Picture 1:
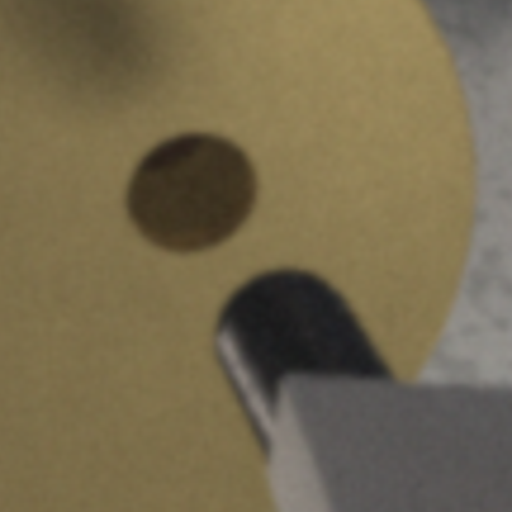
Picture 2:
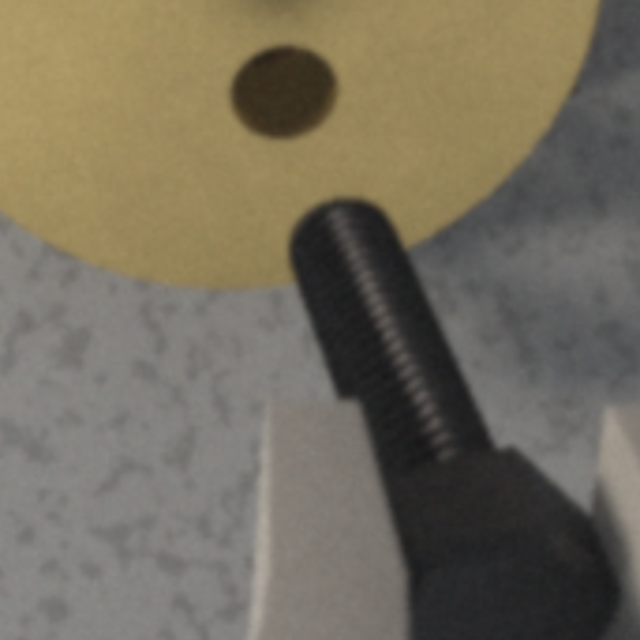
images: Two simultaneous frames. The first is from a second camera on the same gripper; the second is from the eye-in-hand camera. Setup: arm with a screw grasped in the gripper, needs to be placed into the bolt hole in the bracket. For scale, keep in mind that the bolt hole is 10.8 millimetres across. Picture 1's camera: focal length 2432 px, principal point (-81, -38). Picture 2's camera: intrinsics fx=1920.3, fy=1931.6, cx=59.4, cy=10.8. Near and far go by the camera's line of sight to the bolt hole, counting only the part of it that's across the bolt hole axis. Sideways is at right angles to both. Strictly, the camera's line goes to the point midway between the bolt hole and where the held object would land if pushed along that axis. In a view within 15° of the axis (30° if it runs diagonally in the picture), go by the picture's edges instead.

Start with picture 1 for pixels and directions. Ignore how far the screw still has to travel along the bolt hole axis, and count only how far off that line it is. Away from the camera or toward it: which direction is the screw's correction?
Away from the camera.

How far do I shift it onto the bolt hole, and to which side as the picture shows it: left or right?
1.2 mm to the left
